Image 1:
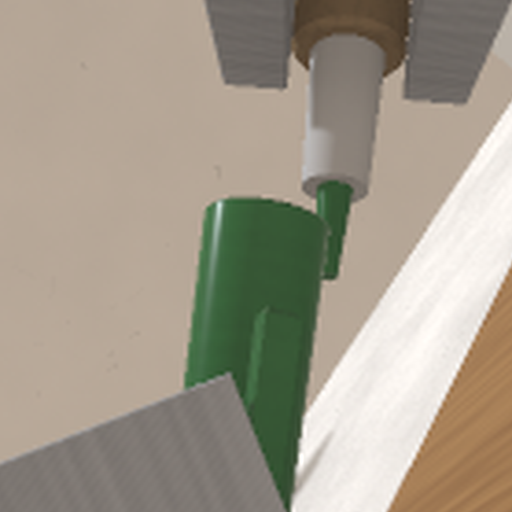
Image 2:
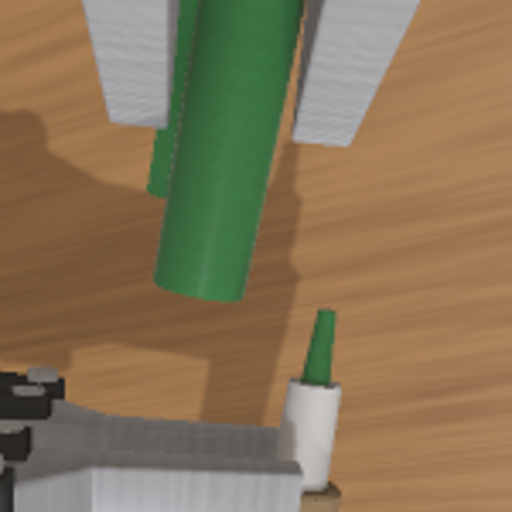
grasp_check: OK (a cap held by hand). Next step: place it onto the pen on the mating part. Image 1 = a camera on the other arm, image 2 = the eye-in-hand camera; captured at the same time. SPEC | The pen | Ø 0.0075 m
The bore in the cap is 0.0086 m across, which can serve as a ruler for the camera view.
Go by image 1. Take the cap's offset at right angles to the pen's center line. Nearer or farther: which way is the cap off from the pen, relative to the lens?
Nearer

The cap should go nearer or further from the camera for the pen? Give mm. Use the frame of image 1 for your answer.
Further, 16 mm.
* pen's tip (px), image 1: (326, 276)
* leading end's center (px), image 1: (267, 219)
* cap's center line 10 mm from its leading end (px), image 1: (252, 338)
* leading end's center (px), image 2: (197, 291)
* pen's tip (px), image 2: (327, 310)
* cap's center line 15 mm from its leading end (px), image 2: (224, 147)
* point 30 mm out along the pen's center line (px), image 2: (376, 17)
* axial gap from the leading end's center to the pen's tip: 1 mm
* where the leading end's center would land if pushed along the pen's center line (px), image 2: (196, 302)
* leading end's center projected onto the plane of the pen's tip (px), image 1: (268, 204)

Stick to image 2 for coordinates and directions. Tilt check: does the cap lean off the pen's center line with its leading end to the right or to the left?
left
